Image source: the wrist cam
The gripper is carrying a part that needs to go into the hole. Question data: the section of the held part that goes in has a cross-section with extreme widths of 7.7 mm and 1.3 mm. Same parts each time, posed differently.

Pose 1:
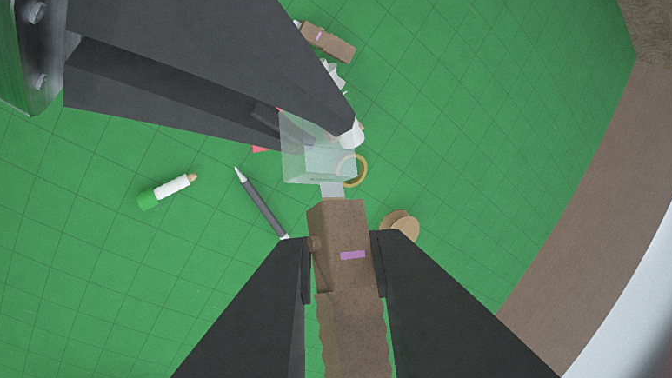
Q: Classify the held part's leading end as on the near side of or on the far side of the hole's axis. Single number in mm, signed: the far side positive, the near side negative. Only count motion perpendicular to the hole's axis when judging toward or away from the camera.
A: -1
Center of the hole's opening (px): (320, 179)

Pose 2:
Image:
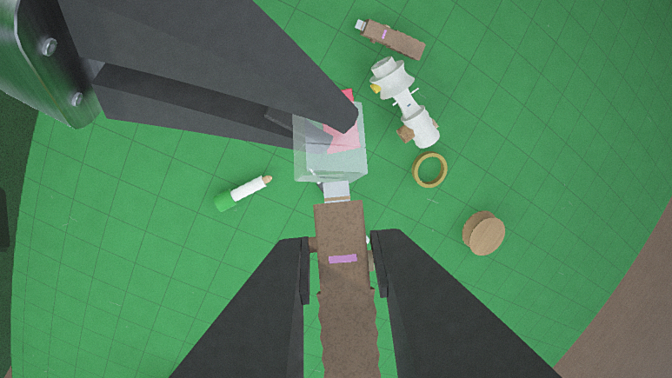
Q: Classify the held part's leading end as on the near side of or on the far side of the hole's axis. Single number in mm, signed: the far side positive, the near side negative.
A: -1
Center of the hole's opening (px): (330, 177)

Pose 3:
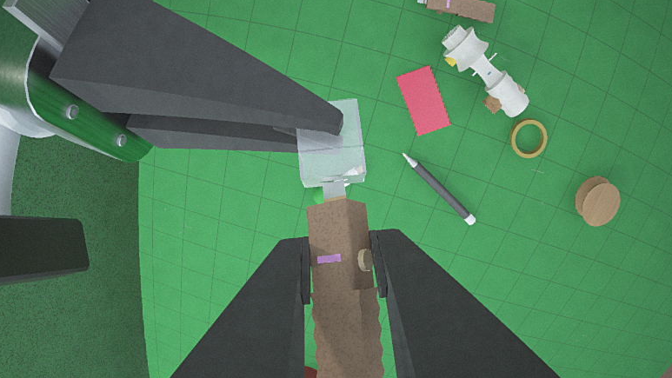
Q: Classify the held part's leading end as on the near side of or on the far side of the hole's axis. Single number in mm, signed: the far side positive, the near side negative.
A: 0
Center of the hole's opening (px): (334, 181)

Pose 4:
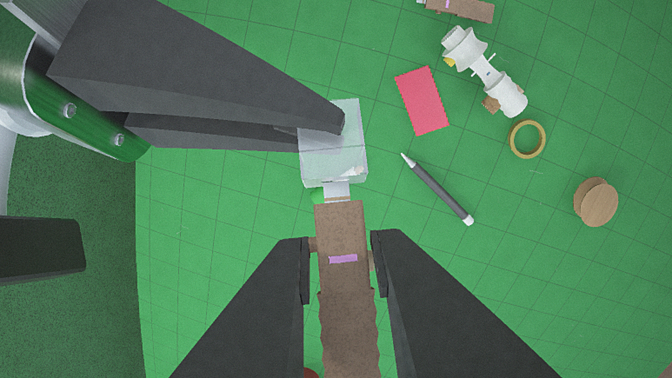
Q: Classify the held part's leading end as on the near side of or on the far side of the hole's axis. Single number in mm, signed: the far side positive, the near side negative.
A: 0
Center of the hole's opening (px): (335, 181)

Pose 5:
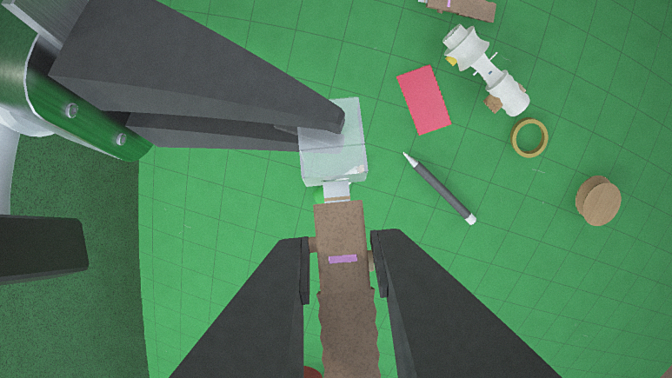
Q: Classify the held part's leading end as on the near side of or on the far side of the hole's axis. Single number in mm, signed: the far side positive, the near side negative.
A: 0
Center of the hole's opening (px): (335, 179)

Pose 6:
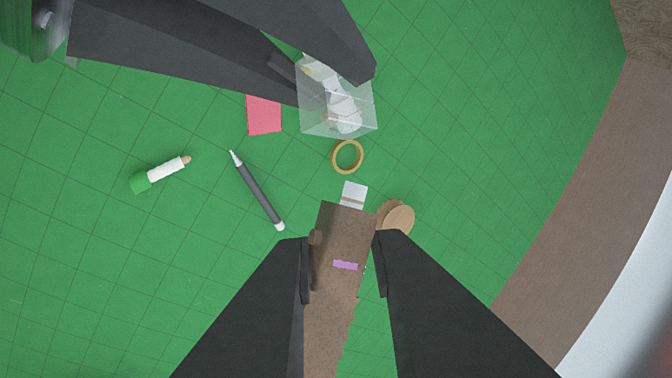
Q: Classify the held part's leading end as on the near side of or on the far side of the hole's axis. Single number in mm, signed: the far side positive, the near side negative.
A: 4
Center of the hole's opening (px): (339, 131)

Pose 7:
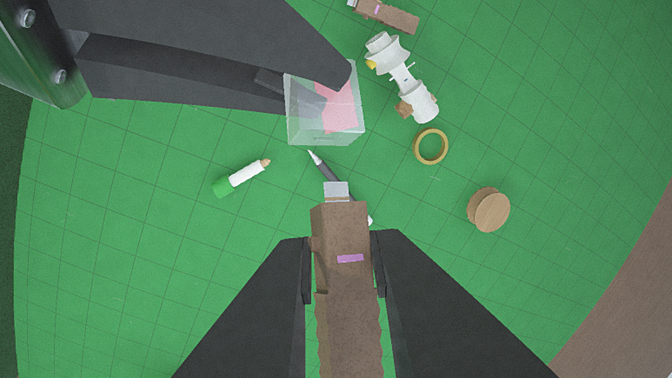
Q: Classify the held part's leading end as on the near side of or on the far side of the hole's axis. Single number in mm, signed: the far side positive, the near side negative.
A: 8
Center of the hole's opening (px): (326, 139)

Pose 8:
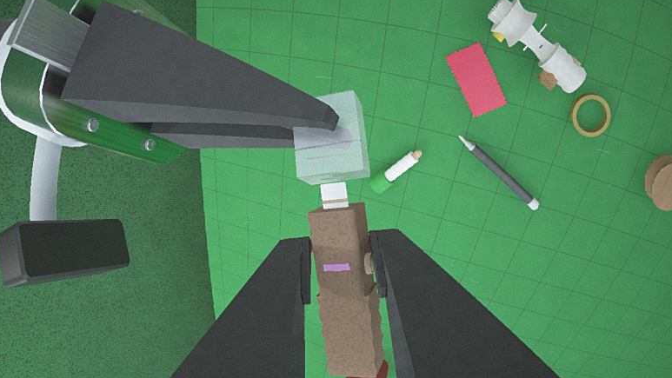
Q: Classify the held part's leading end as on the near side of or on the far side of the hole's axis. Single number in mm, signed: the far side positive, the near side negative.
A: -1
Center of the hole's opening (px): (335, 177)
